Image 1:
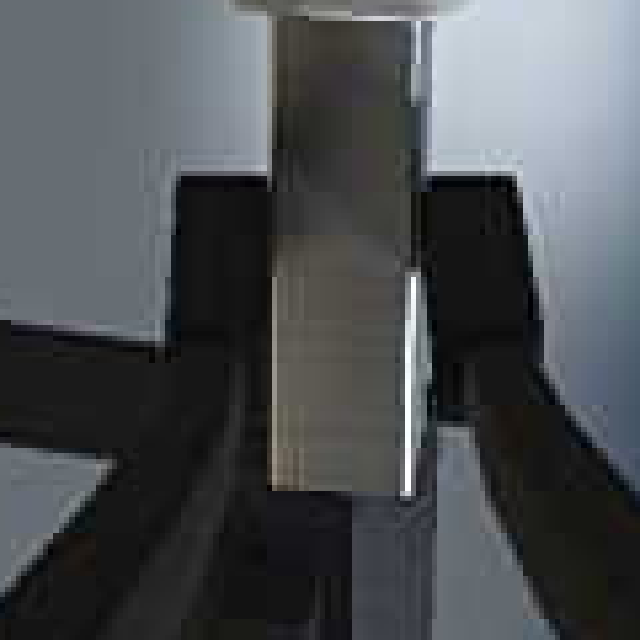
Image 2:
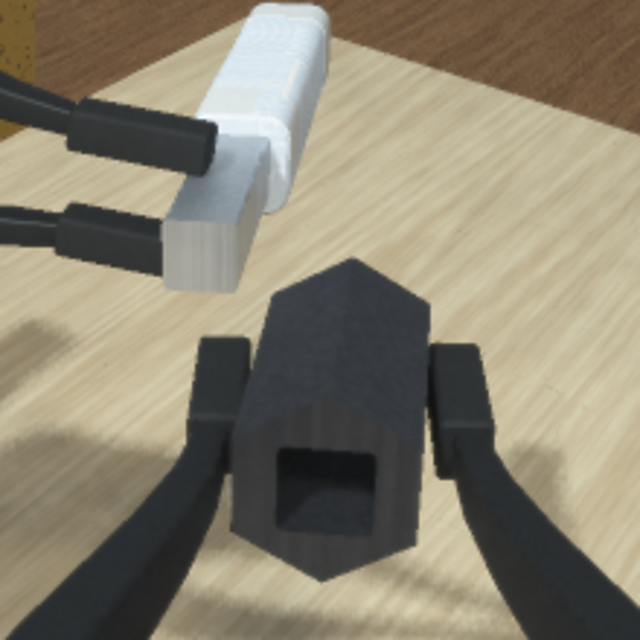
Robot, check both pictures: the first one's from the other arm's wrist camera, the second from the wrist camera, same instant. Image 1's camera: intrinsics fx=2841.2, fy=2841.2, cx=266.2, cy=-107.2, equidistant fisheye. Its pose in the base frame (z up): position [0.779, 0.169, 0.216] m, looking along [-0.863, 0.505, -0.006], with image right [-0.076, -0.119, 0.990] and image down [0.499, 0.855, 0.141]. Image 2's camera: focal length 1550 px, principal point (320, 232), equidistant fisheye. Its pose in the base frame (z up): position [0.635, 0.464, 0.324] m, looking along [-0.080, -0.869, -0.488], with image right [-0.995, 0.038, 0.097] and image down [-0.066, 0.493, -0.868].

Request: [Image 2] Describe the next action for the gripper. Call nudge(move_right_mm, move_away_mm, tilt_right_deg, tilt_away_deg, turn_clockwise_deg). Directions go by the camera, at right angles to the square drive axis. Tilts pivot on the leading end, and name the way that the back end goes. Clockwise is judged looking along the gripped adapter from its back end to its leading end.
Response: nudge(-20.5, -1.5, 0, 0, -1)
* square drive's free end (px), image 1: (347, 453)
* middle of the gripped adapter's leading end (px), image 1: (294, 395)
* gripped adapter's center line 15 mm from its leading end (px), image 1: (294, 556)
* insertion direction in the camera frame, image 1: [0.00, -0.93, -0.38]
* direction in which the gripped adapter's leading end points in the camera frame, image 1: [0.00, -0.93, -0.38]
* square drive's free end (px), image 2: (199, 257)
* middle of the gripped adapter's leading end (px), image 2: (349, 339)
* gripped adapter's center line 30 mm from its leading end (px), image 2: (330, 461)
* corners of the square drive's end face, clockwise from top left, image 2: (161, 219), (237, 223), (237, 294), (162, 289)
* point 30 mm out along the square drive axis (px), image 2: (156, 361)
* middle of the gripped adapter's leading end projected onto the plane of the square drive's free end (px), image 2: (354, 311)
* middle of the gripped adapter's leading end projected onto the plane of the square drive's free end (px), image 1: (295, 302)
